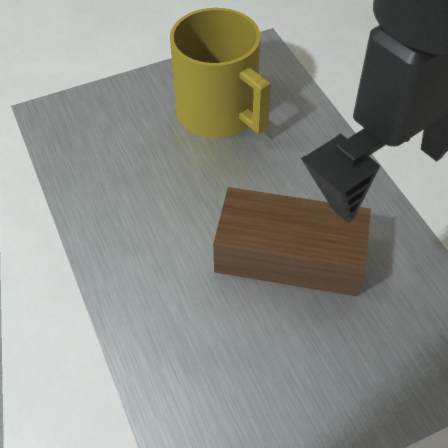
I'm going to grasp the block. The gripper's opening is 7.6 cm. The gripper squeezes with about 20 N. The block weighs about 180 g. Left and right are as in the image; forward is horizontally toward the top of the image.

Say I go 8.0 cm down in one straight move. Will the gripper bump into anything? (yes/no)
no
